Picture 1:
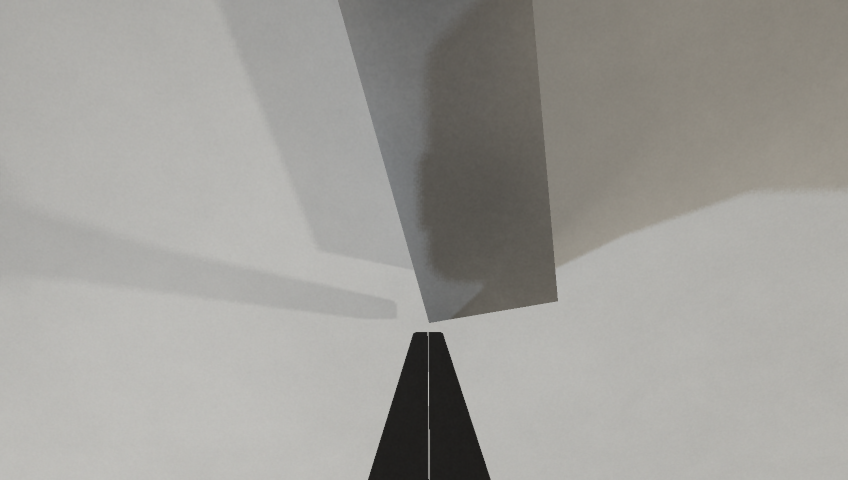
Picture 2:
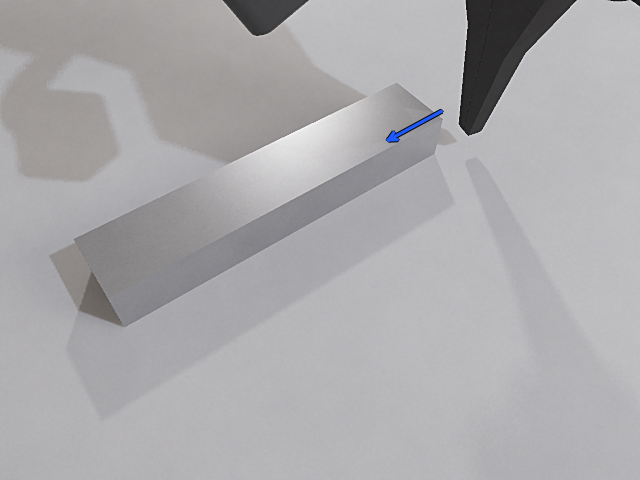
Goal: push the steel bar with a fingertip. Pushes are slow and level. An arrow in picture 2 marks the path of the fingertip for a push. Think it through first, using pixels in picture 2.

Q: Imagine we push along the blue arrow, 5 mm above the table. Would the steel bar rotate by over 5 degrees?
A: Center of mass: (276, 191)
Path: (441, 111) to (388, 139)
The line of the push goes through the center of mass.
That leaves almost no lever to turn it.
Answer: No.
